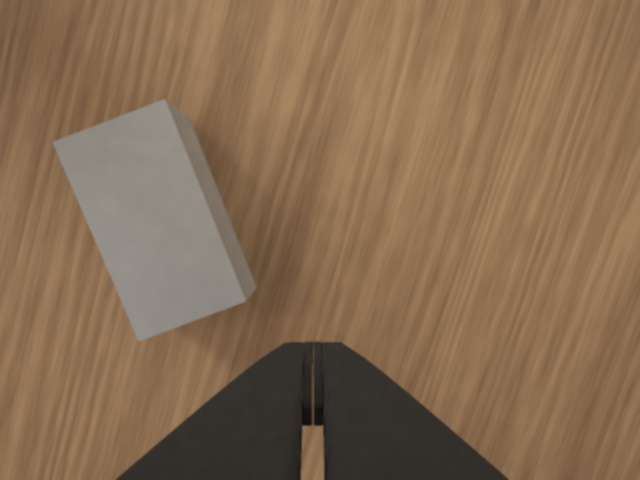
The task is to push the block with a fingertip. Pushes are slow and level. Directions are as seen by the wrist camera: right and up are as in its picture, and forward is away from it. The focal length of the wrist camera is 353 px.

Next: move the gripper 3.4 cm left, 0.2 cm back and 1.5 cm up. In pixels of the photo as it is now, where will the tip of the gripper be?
(190, 295)

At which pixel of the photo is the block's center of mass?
(165, 222)

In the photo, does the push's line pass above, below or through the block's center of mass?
Below it

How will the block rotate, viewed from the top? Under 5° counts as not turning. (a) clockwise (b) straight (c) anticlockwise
a

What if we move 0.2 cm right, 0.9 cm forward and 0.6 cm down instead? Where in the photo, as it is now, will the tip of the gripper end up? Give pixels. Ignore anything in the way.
(320, 359)

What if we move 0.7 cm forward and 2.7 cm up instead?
(313, 253)
